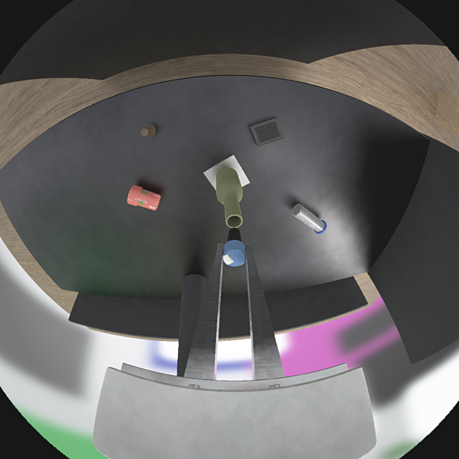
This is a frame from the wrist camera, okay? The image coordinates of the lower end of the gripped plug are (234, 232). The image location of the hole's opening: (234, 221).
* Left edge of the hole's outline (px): (227, 222)
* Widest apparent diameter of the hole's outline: 14 px
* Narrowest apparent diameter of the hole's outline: 11 px
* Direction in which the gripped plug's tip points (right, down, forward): [0.00, -0.57, 0.82]
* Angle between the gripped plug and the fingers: 0°
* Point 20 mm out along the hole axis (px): (236, 233)
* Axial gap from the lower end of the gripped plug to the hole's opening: 12.0 mm
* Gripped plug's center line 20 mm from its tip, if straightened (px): (236, 246)
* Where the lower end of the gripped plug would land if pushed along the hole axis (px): (233, 225)

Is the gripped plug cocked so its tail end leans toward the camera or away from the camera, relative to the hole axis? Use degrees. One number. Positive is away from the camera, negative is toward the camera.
-6

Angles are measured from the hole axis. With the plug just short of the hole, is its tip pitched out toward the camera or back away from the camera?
Back away from the camera

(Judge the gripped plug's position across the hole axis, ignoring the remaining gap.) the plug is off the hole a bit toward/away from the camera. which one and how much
away, 4.5 mm

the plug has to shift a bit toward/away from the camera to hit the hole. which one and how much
toward, 4.5 mm

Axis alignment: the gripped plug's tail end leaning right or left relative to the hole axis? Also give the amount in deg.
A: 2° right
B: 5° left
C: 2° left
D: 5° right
B
